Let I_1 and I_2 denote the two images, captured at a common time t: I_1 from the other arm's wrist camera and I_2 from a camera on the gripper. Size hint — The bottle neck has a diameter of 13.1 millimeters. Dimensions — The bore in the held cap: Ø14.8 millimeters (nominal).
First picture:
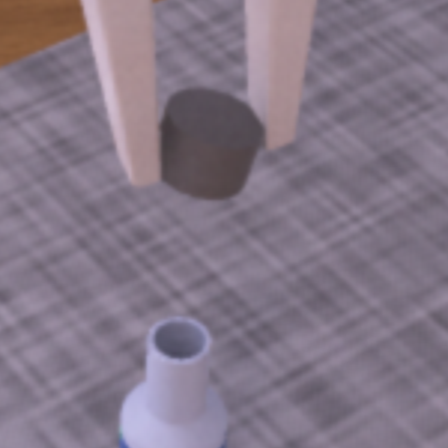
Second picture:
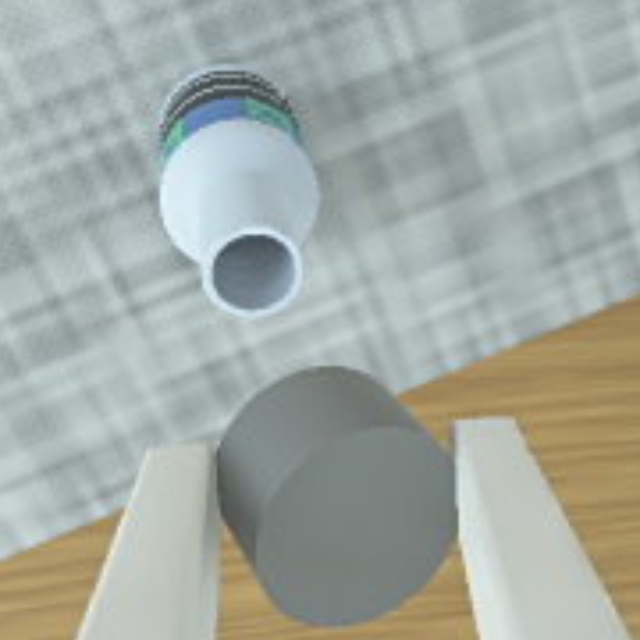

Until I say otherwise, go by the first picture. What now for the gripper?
Tilt the held cap's tail end 12° to the left and 7° toward the viewer, pivoting on its leading end. Move the held cap 1 mm to the left and 3 mm toward the viewer. Then guide it straight on.
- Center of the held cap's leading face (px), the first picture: (197, 169)
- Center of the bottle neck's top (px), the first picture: (179, 339)
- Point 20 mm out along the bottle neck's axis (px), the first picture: (184, 271)
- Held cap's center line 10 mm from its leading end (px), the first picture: (212, 126)
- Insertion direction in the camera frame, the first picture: [0.00, 0.71, 0.71]
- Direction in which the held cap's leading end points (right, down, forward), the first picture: [-0.23, 0.76, 0.61]
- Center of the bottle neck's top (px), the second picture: (254, 272)
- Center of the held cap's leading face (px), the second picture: (311, 458)
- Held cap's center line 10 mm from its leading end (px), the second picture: (354, 516)
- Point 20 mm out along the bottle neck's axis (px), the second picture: (267, 348)
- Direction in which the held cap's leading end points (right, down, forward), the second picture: [-0.45, -0.31, 0.84]
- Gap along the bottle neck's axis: 45 mm
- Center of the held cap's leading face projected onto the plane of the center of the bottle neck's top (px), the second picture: (268, 257)
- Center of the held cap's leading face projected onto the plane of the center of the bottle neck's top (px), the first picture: (185, 331)
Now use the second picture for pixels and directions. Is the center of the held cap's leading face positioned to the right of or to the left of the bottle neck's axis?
Right
